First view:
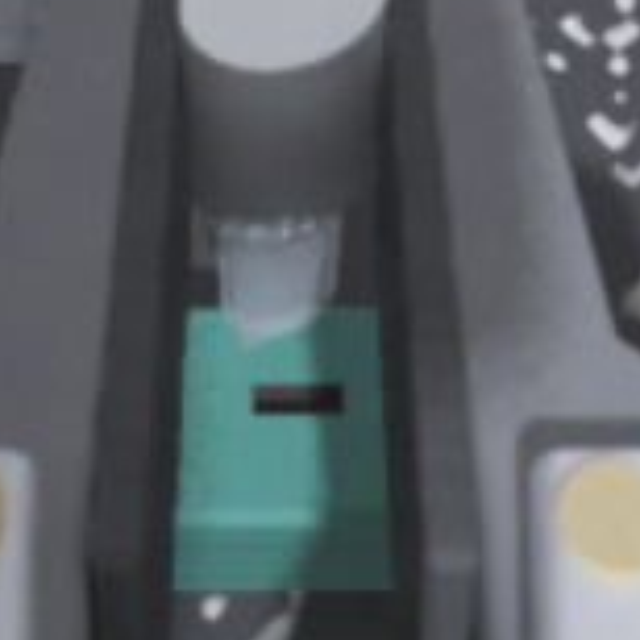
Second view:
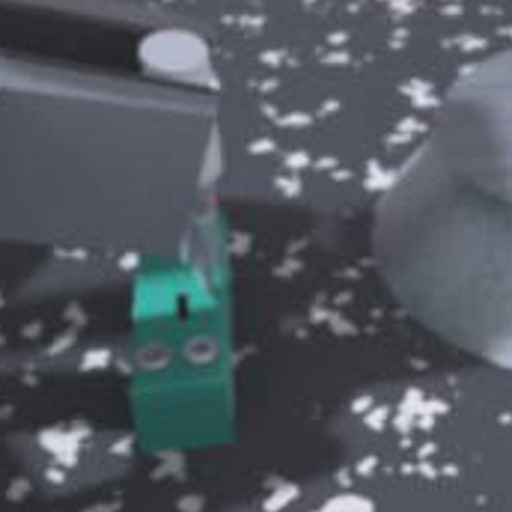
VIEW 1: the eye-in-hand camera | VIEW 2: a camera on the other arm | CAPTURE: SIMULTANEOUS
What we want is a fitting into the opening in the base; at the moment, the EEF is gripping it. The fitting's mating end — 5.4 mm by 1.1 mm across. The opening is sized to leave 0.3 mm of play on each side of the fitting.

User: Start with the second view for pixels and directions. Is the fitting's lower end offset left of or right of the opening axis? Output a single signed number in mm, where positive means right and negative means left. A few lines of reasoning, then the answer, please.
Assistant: Lower end at [205, 287], opening at [182, 306]
Gap along the axis ≈ 1.9 mm
Pushed straight in, it lands at [207, 297]
Its miss has a component of 25.3 px right
Scale that way ≈ 6.79 px/mm
Offset = 25.3 / 6.79 = 3.7 mm
=> 3.7
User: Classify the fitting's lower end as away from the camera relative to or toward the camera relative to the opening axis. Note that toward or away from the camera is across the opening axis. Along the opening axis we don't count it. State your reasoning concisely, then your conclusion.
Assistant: The second view: lower end at [205, 287], opening at [182, 306]
The first view: lower end at [277, 328], opening at [297, 398]
Let g be the gap along the axis, d the offset away from the second view's camera, and s the offset to the right in the second view
s ≈ 3.7 mm
In the second view it looks 2.1 mm out along the axis: 0.79 g + 0.62 d - 0.01 s = 2.1
In the first view it looks -1.4 mm across the axis (right is positive): -0.99 d - 0.1 s = -1.4
Solving: g = 1.9 mm, d = 1.0 mm
=> away
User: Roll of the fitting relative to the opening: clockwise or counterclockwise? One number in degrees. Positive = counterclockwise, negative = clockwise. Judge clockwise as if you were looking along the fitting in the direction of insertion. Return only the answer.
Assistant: 20
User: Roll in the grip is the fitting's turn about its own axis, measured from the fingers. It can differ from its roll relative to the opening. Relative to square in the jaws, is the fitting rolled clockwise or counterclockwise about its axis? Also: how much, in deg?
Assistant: counterclockwise, 20°
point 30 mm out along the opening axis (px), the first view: [300, 178]
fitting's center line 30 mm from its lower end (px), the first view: [282, 100]
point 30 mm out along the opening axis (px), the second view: [158, 139]
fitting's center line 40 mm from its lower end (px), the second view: [175, 60]
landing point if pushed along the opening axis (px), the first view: [277, 341]
